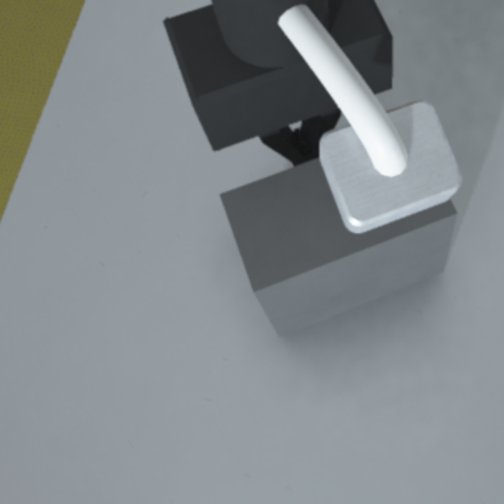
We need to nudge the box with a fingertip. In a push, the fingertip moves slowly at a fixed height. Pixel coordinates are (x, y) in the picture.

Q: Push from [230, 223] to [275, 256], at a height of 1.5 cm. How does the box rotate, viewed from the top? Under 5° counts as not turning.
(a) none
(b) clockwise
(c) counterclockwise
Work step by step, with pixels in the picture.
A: In the picture, it goes mostly right.
The center of mass is at [342, 236]. Projected to the push's height, it's at [345, 255].
The push's line passes below the center of mass.
Pushing right, below the center of mass, turns it counterclockwise.
Answer: c
